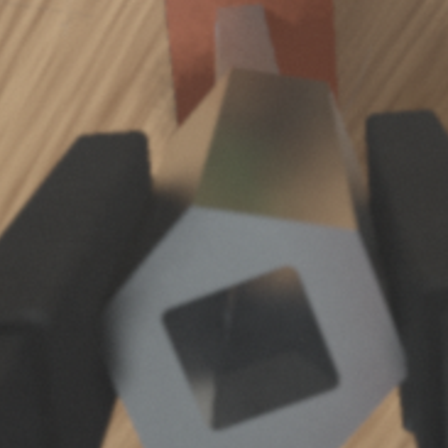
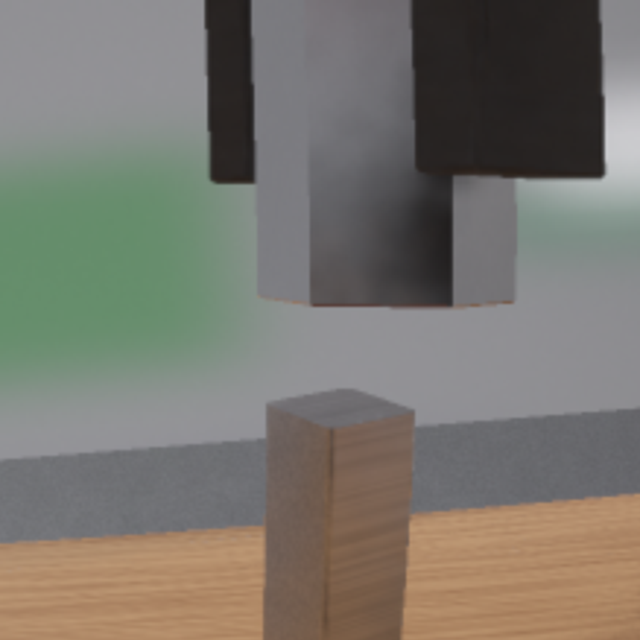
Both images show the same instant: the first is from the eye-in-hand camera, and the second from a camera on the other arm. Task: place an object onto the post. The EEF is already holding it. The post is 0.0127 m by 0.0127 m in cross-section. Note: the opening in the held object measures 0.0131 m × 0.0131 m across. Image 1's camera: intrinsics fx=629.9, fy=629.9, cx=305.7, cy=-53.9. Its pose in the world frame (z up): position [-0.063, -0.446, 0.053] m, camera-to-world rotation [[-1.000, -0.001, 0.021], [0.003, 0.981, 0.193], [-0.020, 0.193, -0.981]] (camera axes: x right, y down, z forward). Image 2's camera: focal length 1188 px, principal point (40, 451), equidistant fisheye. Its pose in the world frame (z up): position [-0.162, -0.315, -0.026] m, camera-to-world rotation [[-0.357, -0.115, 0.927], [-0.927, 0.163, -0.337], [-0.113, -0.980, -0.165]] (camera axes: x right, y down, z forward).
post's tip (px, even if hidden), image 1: (253, 146)
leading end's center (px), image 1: (266, 153)
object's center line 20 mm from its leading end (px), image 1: (260, 226)
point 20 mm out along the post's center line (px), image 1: (261, 215)
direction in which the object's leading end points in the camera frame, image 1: [-0.03, -0.12, 0.99]
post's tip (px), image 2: (340, 407)
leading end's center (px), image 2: (386, 300)
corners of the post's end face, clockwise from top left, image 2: (263, 402), (348, 387), (419, 411), (331, 429)
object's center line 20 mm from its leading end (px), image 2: (384, 121)
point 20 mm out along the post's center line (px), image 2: (342, 230)
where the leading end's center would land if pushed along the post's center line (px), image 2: (383, 403)
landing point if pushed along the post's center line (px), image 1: (261, 118)
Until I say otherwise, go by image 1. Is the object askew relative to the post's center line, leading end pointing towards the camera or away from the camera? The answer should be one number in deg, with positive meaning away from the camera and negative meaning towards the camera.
4
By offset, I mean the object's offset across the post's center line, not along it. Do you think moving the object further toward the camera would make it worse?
Yes
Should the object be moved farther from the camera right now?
Yes
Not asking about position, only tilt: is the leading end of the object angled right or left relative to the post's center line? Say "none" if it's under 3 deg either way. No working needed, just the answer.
right
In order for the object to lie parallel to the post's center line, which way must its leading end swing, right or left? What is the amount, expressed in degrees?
6 deg left
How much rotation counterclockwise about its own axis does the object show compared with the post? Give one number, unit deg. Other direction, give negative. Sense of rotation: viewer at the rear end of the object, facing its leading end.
17
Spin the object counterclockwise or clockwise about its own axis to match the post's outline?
clockwise
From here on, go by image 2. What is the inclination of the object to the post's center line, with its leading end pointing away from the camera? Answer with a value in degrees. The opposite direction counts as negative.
-7
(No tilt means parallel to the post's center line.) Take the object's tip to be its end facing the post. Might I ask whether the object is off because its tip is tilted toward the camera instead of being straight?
Yes
